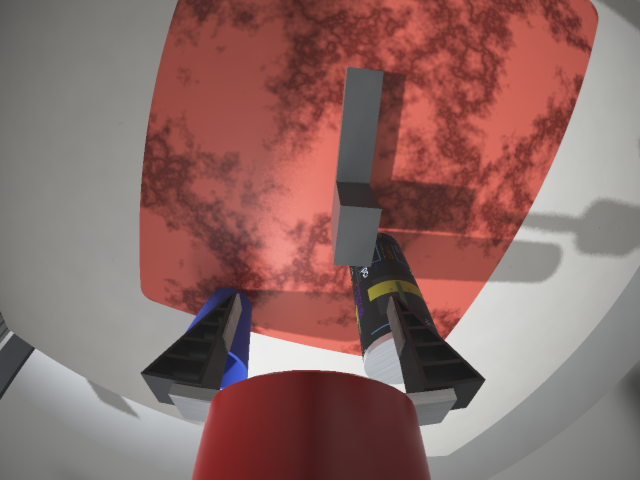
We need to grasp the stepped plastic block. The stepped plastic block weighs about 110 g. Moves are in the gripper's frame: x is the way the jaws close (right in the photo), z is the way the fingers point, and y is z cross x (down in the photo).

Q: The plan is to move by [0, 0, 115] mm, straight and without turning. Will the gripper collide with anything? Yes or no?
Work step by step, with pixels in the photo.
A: Path of the gripper's tip: [314, 304] to [316, 212]
Height above the table: 138 mm to 23 mm
After 70 mm, a finger hits the stepped plastic block at [370, 232].
Answer: Yes

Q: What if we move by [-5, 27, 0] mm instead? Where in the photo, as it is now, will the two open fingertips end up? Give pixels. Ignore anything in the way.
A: [239, 337] and [371, 340]

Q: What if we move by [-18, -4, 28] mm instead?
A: [220, 263] and [349, 266]

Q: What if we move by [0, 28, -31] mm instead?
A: [237, 385] and [388, 388]

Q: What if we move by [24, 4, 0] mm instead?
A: [288, 309] and [430, 309]

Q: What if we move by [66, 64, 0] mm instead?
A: [358, 378] and [462, 369]

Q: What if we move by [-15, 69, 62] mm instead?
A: [249, 316] and [341, 319]

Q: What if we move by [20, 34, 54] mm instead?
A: [290, 290] and [393, 291]

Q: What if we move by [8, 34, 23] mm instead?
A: [268, 318] and [385, 320]
